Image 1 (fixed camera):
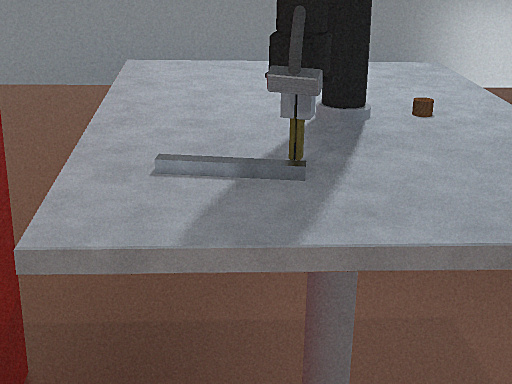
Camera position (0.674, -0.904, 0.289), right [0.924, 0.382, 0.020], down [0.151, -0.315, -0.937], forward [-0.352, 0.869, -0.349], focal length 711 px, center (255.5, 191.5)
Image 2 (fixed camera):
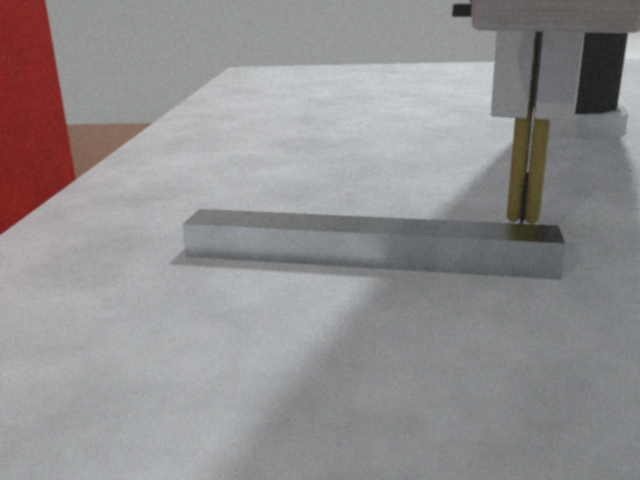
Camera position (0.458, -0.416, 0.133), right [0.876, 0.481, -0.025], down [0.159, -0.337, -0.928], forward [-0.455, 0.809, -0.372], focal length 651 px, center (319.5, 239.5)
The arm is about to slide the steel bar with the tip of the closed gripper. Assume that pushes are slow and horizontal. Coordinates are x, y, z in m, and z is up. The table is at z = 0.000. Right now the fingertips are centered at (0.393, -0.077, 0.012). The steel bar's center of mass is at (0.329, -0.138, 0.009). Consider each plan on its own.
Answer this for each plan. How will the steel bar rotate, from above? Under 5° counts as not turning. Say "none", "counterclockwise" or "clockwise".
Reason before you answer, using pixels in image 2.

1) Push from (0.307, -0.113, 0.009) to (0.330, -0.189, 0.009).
Center of mass: (366, 241)
Path: (349, 220) to (319, 282)
Looking along the push, its line passes 0.014 m right of the center of mass.
Pushing on the right turns it counterclockwise.
Answer: counterclockwise

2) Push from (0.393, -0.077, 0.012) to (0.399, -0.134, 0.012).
Center of mass: (366, 241)
Path: (523, 217) to (509, 258)
Looking along the push, its line passes 0.071 m left of the center of mass.
Pushing on the left turns it clockwise.
Answer: clockwise
